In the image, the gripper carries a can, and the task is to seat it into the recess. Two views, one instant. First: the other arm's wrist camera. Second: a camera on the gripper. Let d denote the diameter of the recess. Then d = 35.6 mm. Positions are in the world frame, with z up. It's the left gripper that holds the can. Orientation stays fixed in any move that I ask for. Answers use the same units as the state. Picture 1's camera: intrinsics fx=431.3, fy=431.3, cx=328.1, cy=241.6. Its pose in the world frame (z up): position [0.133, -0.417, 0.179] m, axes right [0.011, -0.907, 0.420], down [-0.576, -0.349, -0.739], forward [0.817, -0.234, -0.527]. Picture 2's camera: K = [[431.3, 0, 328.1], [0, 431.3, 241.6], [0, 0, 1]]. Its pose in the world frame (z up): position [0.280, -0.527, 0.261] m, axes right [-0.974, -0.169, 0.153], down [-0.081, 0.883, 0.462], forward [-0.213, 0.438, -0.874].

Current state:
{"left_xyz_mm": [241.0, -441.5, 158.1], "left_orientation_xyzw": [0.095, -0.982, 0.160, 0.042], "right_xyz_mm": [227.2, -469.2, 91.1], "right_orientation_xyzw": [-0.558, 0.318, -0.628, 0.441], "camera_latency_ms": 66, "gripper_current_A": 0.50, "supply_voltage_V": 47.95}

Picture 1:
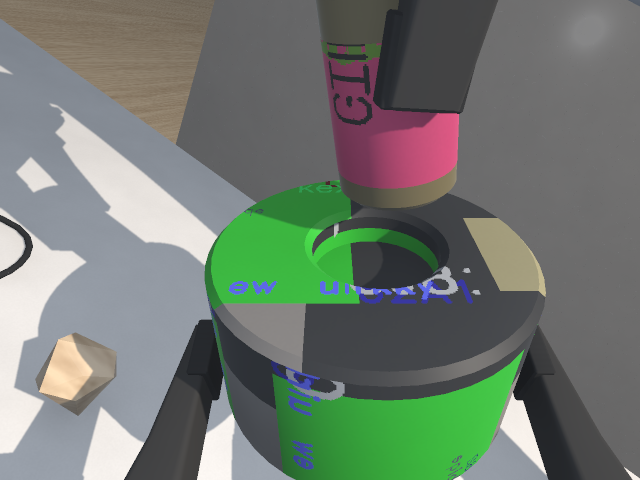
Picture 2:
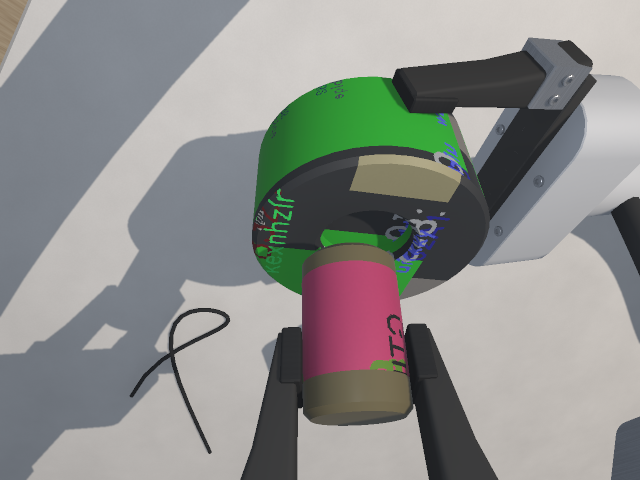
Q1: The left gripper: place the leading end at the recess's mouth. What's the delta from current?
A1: [-10.3, 0.0, -14.0]
